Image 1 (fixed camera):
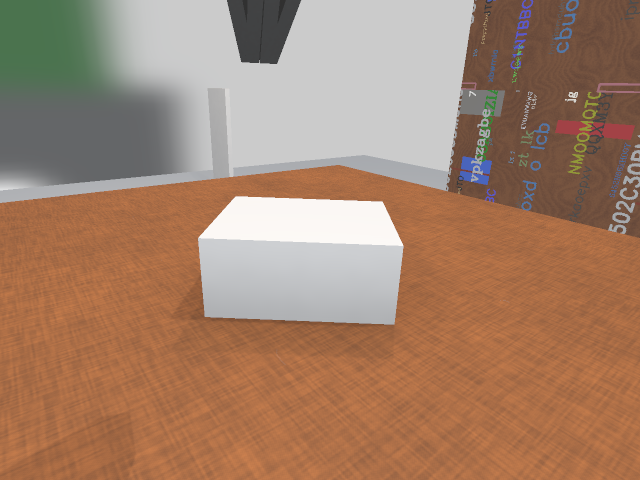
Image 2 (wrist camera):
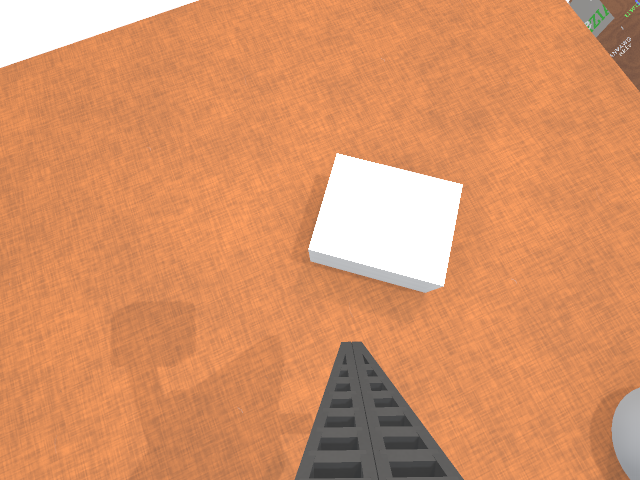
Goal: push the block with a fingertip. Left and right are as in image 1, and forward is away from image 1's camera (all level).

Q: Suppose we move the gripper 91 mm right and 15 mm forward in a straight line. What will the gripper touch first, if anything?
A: Nothing
